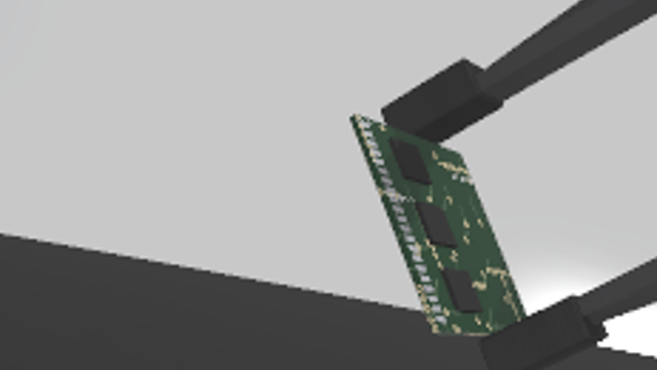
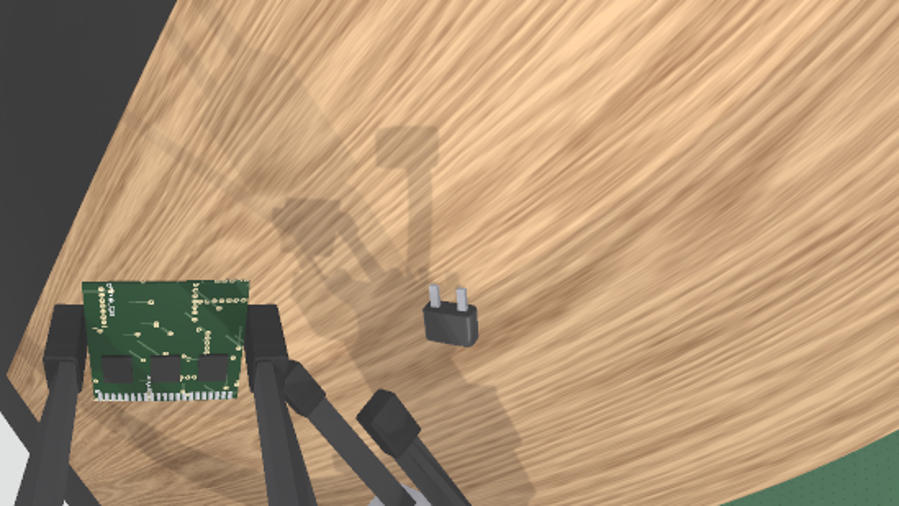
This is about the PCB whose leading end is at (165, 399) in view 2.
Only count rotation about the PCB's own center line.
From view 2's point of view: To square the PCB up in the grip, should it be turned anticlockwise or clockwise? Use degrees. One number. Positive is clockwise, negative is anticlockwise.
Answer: 1
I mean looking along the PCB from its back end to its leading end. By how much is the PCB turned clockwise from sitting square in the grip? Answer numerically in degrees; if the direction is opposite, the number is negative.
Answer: -1
